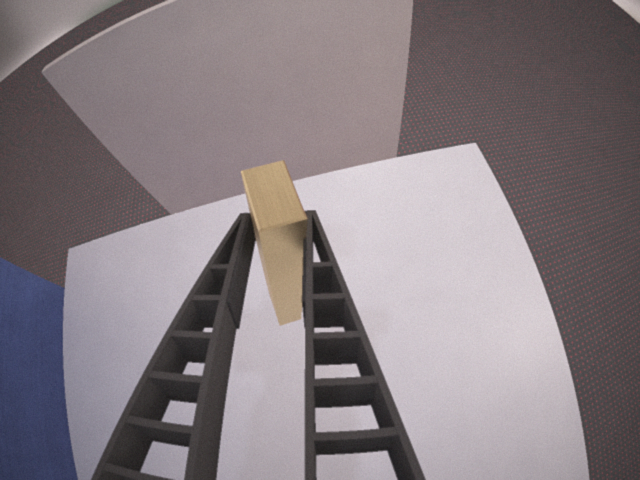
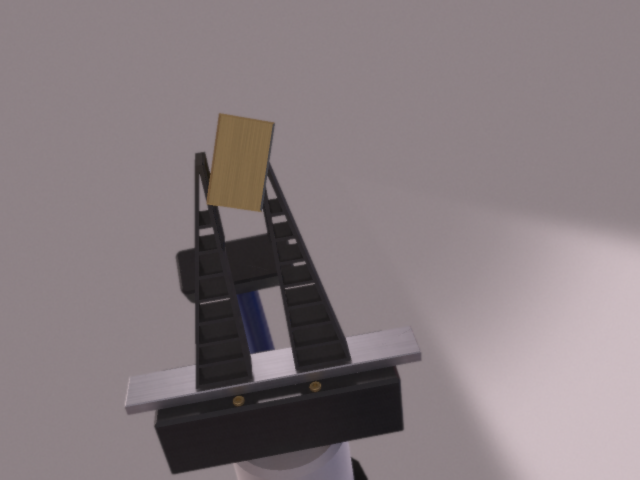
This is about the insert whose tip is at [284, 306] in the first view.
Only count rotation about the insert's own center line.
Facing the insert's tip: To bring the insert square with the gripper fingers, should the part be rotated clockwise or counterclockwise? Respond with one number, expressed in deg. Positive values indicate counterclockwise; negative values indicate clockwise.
19

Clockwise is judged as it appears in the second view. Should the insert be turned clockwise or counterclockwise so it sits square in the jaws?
counterclockwise

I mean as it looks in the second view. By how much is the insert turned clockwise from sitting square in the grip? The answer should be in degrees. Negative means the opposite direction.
19

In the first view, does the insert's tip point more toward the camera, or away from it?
away

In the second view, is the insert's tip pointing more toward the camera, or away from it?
toward
